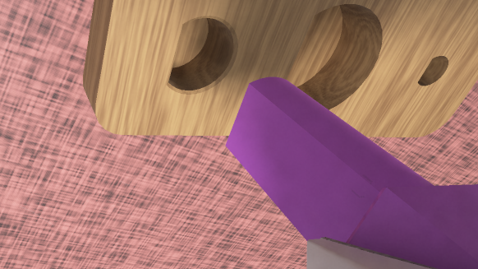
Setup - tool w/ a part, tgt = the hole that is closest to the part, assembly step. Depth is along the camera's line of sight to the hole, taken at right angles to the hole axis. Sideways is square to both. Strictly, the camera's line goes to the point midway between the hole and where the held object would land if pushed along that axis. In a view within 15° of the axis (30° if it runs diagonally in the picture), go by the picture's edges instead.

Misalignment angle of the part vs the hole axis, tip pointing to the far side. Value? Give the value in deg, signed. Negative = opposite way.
0

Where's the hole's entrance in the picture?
[198, 57]

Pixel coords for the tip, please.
[256, 114]

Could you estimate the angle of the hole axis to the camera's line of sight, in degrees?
35°

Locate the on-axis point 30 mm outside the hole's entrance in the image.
[248, 102]

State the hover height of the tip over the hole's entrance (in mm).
34.2 mm

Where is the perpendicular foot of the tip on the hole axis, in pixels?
[257, 110]

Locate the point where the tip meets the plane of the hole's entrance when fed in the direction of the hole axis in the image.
[198, 60]
